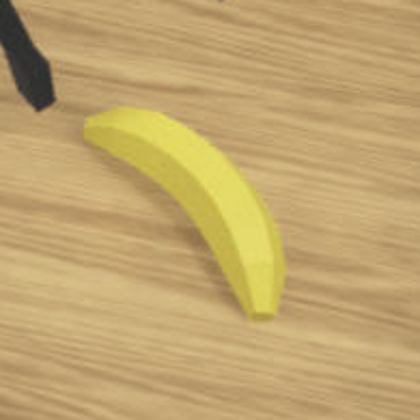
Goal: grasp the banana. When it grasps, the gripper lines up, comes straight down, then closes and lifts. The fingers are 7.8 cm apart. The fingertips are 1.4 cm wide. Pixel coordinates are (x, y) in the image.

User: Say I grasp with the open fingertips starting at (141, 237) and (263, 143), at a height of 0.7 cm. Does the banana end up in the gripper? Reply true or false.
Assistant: true
